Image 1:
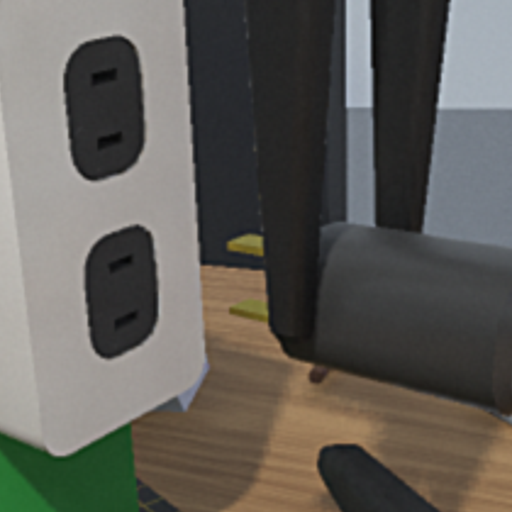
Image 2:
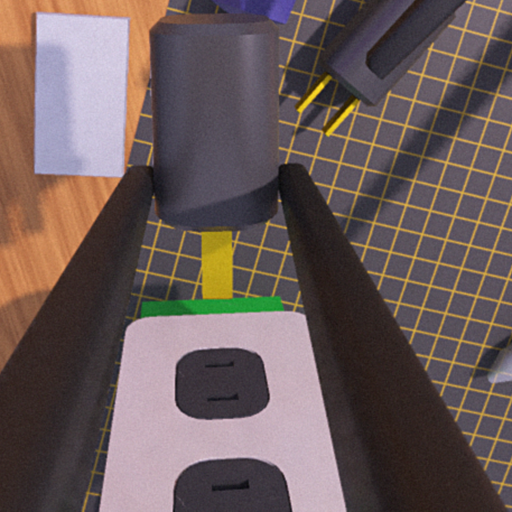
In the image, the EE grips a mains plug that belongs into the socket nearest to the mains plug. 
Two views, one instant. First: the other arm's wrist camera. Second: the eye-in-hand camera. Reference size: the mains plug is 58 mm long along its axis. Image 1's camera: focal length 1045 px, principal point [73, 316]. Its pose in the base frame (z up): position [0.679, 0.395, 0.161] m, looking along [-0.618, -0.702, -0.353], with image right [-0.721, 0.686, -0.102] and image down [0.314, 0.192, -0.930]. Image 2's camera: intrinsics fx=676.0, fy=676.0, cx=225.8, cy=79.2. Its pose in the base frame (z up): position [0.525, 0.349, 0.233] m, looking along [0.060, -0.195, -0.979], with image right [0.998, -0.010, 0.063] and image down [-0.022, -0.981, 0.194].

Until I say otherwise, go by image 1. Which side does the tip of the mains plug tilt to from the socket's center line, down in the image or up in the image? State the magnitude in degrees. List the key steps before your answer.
Tip at [237, 274]
50 mm back along its center line: [493, 326]
If it were straight, that would be at [493, 326]
The difference has a component of 0.0 px up in the image
At about 6.44 px/mm, that's 0.0 / 6.44 = 0.0 mm
Its back end leans asin(0.0 / 50) = 0° that way
=> 0°
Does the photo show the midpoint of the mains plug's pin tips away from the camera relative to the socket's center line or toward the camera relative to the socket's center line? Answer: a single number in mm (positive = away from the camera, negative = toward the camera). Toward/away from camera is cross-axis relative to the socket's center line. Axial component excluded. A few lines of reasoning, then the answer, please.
Image 1: tip at [237, 274], socket at [123, 292]
Image 2: tip at [217, 283], socket at [221, 379]
Let g be the gap along the axis, d the offset away from image 1's camera, and s the offset downward in image 1
s ≈ -8.6 mm
In image 1 it looks 20.1 mm out along the axis: 0.74 g + 0.67 d + 0.02 s = 20.1
In image 2 it looks -0.5 mm across the axis (right is positive): -0.92 d + 0.39 s = -0.5
Solving: g = 30.2 mm, d = -3.1 mm
=> -3.1
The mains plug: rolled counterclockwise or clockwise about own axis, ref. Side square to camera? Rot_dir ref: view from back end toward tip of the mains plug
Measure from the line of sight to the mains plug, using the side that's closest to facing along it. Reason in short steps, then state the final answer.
Across its tip, its midline runs from [237, 237] to [238, 309]
Square to the camera, that would run from [245, 237] to [229, 310]
So it's rolled about 21° counterclockwise
=> counterclockwise
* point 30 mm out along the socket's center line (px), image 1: [236, 320]
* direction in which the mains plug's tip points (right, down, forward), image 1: [-0.69, -0.19, 0.70]
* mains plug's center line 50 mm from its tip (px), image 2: [214, 59]
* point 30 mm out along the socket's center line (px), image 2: [219, 265]
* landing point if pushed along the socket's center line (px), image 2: [219, 405]
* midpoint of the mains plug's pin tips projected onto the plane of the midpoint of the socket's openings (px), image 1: [123, 250]
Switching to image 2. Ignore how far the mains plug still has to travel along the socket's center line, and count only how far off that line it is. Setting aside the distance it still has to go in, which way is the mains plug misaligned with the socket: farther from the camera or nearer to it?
Nearer
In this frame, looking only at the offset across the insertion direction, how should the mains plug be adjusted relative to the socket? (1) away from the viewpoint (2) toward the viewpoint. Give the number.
1
